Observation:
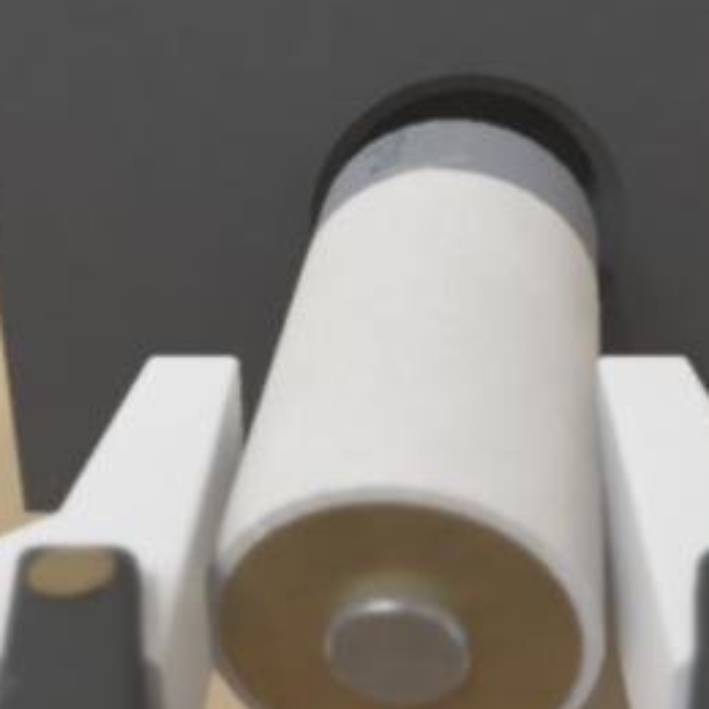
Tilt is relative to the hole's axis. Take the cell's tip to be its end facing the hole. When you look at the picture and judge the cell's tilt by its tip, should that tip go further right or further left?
The tip should go further left.
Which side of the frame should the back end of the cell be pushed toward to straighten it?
Right
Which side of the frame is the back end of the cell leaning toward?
Left
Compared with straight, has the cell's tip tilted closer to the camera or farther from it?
Closer to the camera.
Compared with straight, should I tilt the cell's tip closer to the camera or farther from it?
Farther from the camera.
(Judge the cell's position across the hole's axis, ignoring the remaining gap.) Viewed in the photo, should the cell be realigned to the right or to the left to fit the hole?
Right
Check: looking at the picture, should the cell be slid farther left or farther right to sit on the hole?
Farther right
